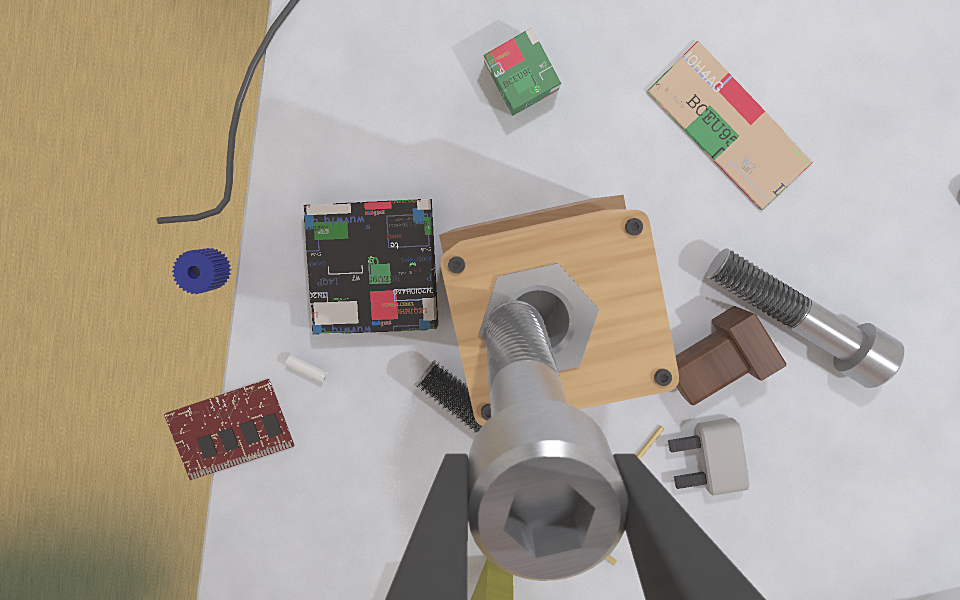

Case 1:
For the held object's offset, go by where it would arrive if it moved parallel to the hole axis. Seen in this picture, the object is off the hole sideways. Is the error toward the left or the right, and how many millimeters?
Toward the left, 8 mm
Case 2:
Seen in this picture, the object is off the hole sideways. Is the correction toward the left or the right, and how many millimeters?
Toward the right, 8 mm
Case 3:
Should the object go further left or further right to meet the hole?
right
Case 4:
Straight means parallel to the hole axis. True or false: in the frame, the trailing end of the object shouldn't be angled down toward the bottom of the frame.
True
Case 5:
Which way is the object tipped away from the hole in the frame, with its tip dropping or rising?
rising
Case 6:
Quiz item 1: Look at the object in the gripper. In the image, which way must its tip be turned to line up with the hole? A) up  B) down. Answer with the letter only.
B
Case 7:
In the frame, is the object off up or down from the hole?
down
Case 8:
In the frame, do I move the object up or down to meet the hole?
up
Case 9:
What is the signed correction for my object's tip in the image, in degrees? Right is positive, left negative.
3°
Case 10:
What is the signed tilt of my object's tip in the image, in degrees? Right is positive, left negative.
-3°
